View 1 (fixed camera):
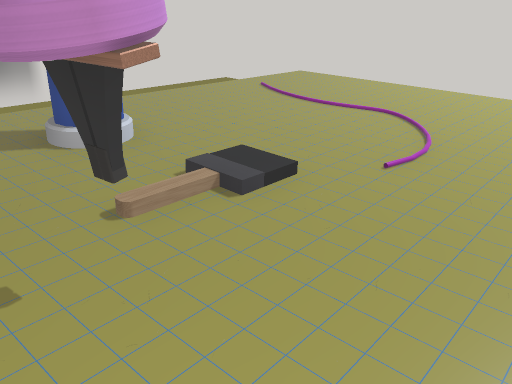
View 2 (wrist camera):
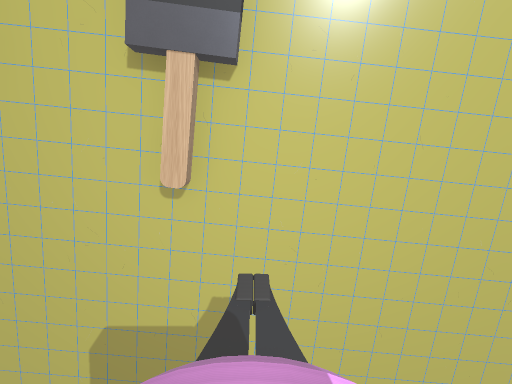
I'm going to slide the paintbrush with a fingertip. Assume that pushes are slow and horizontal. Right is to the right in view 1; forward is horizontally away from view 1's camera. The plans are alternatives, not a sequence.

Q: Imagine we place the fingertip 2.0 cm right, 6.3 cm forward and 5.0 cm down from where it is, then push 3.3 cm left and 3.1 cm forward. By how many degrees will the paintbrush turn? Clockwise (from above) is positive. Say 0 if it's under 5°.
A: 17

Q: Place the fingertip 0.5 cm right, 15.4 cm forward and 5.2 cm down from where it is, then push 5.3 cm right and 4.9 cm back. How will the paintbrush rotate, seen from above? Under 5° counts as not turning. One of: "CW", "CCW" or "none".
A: CCW

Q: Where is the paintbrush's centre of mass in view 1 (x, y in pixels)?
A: (221, 173)

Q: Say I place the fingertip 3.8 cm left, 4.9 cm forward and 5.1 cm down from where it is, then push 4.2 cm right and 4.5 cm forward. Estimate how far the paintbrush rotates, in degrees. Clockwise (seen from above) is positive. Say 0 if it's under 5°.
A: 0

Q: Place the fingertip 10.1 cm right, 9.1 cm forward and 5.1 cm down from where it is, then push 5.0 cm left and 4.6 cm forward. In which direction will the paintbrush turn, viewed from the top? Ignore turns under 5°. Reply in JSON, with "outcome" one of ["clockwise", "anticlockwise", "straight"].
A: {"outcome": "straight"}

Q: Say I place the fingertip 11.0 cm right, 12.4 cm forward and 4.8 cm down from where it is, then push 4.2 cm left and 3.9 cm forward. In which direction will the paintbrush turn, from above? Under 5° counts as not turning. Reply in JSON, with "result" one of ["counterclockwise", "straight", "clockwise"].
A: {"result": "counterclockwise"}
